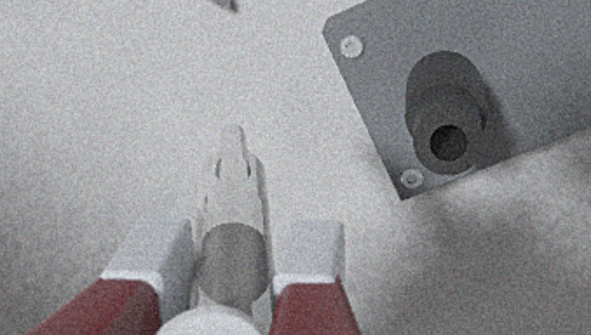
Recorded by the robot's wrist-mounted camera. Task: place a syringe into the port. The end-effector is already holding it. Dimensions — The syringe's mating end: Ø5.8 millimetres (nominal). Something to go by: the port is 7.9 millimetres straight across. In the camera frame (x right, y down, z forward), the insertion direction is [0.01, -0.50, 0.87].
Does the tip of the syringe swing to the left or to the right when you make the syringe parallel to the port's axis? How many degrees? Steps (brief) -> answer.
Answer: Tip at (232, 135)
50 mm back along its center line: (234, 263)
If it were straight, that would be at (162, 265)
The difference has a component of 70.1 px to the right
At about 7.74 px/mm, that's 70.1 / 7.74 = 9.1 mm
Its tail end leans asin(9.1 / 50) = 10° that way, so its tip points to the left
=> right, 10 degrees
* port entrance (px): (448, 143)
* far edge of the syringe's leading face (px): (231, 147)
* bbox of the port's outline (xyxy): [429, 124, 467, 161]
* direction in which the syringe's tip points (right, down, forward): [-0.17, -0.49, 0.85]
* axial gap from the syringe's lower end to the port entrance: 21.0 mm
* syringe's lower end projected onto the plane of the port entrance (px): (251, 100)
